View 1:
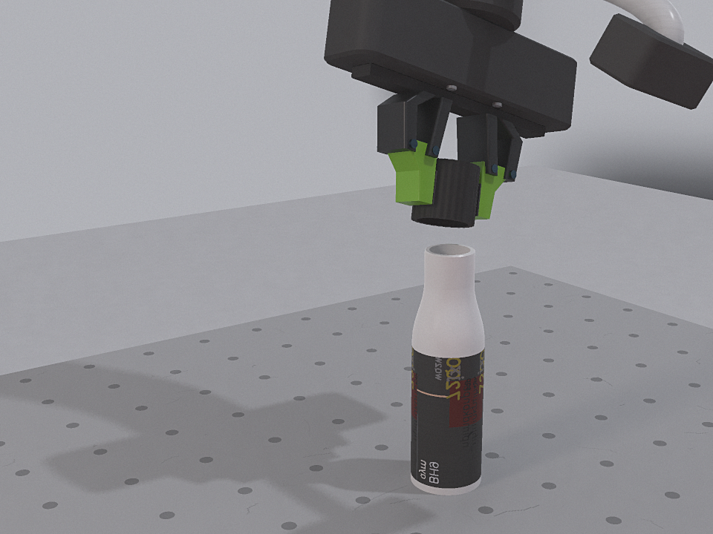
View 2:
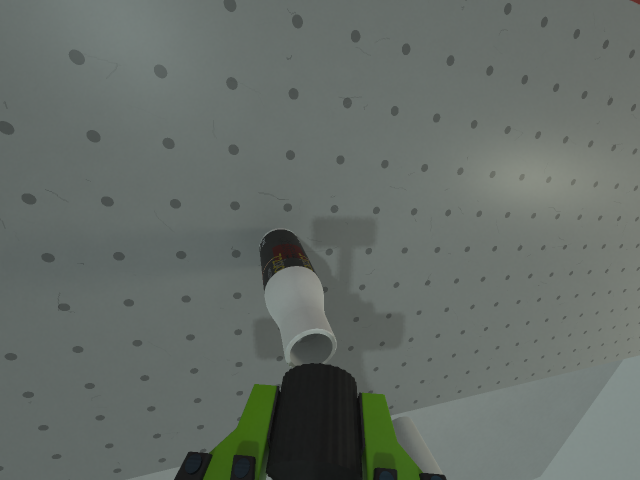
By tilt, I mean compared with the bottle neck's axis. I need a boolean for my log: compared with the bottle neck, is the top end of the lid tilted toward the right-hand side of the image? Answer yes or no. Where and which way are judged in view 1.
yes
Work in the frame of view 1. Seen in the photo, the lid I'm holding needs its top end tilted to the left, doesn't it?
Yes
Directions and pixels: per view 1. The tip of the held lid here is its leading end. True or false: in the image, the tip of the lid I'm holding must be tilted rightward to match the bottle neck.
True
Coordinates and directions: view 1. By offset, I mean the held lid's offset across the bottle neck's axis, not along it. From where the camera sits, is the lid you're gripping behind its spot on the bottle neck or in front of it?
Behind
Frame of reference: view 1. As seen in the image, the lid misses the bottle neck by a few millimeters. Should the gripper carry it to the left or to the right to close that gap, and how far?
To the right, 4.0 mm
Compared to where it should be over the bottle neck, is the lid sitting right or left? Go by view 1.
left
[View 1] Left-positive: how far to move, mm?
-4.0 mm
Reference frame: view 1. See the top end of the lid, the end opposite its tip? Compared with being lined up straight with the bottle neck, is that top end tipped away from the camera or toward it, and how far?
Away from the camera, 21 degrees.
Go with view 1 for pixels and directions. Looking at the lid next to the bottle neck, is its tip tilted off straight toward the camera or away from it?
Its tip is tilted off toward the camera.
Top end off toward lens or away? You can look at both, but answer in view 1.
away
